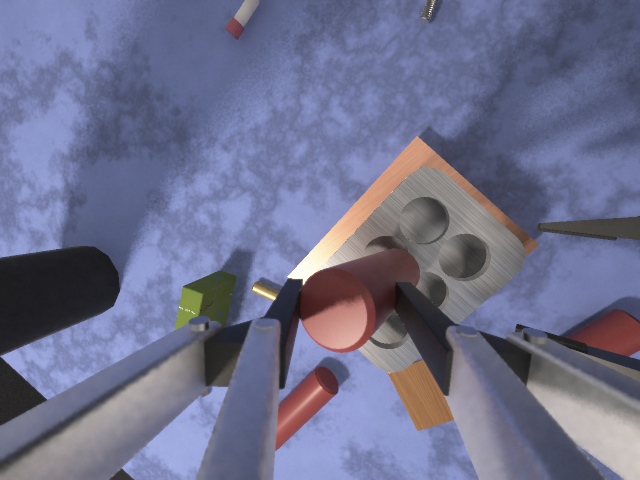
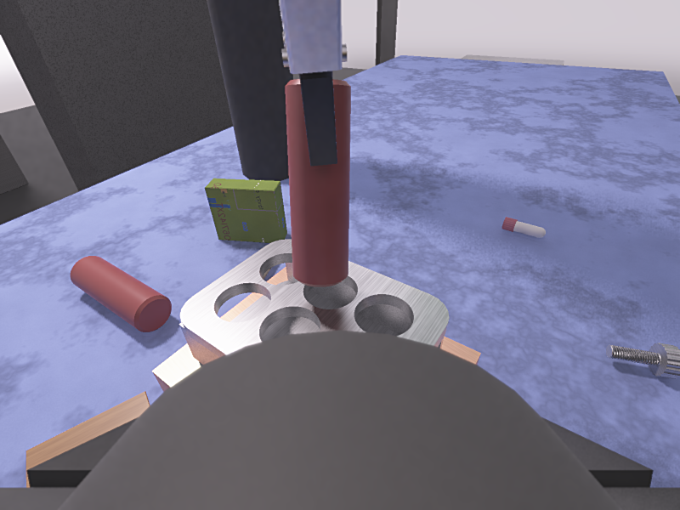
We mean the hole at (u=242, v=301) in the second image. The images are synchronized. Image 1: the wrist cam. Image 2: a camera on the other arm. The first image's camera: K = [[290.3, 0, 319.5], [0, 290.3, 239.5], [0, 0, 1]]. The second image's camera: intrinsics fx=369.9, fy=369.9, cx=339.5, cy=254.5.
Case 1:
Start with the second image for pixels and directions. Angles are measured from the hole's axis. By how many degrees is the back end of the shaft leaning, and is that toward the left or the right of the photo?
5.7°, toward the right.
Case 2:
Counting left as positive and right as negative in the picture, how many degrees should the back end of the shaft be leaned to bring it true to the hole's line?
5.7°
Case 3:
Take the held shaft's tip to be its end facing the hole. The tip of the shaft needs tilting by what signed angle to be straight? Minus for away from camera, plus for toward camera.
-16.0°
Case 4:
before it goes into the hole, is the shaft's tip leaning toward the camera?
yes
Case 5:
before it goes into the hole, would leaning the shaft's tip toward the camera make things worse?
yes
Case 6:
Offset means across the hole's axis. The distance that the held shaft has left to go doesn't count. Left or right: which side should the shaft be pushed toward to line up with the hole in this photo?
left
